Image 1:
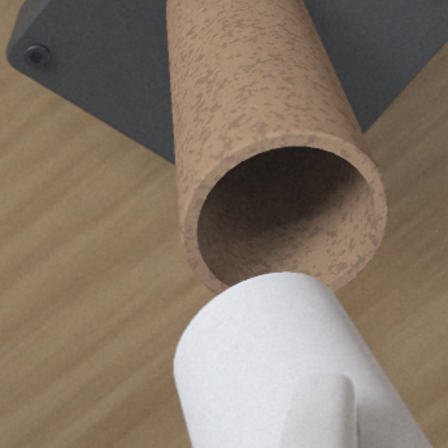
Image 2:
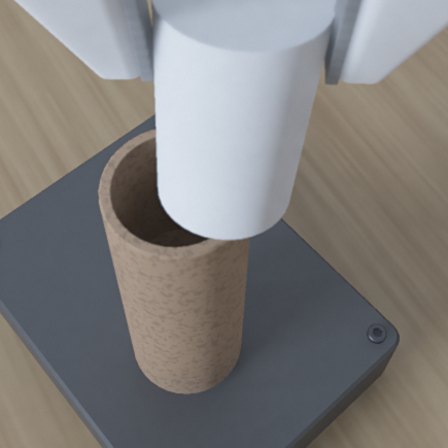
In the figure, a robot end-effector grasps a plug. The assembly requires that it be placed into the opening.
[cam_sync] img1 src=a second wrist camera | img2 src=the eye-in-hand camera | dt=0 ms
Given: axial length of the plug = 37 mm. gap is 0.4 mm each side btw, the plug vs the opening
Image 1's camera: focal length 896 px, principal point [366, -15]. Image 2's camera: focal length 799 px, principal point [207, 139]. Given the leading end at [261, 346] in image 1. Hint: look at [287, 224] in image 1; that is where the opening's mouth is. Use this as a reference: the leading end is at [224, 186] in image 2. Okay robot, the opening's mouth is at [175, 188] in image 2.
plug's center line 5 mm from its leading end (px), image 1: [274, 376]
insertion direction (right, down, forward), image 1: [-0.23, -0.35, 0.91]
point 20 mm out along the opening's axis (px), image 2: [170, 121]
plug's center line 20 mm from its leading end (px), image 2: [234, 93]
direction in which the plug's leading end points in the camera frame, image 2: [-0.05, 0.71, 0.71]
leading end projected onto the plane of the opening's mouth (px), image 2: [223, 219]
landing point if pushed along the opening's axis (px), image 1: [251, 288]

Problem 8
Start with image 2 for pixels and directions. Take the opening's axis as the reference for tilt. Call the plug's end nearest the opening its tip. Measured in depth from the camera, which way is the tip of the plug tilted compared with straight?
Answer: Toward the camera

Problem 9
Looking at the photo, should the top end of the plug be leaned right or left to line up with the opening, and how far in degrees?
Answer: Left, 4°

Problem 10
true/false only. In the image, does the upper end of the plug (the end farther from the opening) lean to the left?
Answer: false

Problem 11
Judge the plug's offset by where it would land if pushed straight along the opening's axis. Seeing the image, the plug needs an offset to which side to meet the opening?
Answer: The left

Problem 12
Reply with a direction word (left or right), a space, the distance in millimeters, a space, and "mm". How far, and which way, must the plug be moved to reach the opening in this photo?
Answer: left 8.2 mm

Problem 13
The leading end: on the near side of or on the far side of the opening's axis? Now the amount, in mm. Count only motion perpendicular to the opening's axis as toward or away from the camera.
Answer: 6.5 mm to the near side

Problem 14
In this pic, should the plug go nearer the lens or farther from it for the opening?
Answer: Farther
